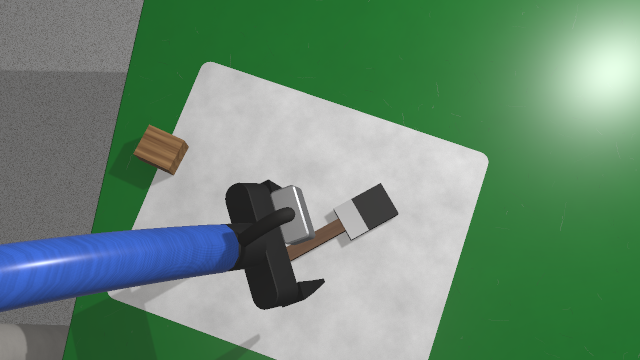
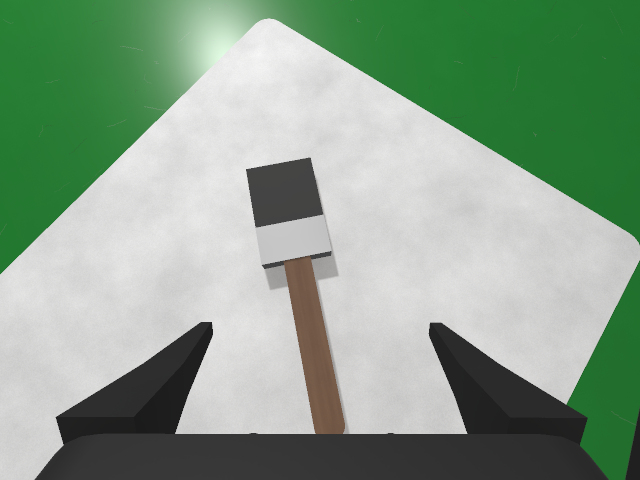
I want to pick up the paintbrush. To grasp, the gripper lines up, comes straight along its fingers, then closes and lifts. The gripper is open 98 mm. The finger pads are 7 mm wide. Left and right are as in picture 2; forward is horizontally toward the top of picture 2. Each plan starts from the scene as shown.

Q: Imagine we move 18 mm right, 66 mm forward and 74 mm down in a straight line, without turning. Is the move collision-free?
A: No

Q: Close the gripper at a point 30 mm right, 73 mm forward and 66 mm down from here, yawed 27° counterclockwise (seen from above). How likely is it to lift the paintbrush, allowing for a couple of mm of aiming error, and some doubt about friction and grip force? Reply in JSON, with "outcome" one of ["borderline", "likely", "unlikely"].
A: {"outcome": "unlikely"}

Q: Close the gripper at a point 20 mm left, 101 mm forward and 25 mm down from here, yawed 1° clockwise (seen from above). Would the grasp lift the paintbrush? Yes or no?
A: No

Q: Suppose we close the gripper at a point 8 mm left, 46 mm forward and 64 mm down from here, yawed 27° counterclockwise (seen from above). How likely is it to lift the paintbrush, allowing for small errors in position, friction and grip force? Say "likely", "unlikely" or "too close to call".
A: too close to call

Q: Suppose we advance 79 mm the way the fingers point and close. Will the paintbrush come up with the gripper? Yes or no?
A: Yes

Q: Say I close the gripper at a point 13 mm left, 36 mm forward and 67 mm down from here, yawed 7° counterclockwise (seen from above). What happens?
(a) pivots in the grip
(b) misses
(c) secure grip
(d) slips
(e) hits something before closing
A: c

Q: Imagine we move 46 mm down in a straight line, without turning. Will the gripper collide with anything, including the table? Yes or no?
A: No

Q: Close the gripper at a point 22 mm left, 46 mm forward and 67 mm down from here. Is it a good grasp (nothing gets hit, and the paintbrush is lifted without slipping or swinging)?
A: Yes.

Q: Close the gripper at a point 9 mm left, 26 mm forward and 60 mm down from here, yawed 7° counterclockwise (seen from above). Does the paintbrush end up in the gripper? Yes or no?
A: No

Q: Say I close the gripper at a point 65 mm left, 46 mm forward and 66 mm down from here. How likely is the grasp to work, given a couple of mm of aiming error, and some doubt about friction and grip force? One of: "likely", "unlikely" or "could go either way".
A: unlikely
